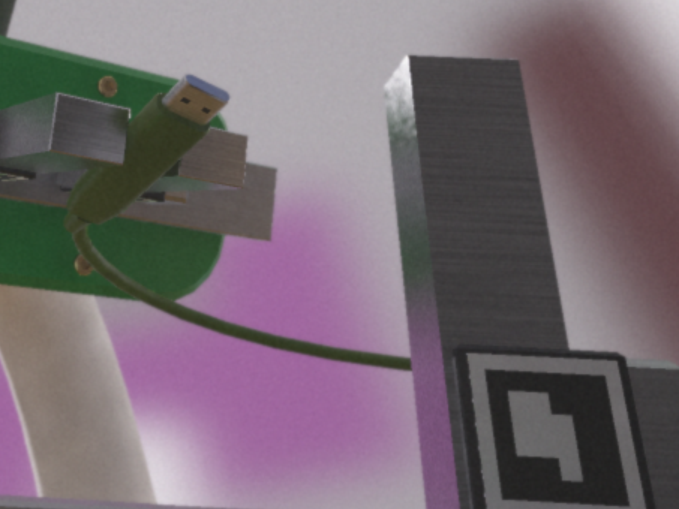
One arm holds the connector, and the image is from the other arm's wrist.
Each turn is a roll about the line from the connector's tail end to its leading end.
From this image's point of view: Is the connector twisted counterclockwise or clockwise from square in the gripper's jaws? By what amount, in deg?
clockwise, 15°
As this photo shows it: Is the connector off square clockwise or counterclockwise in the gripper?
clockwise
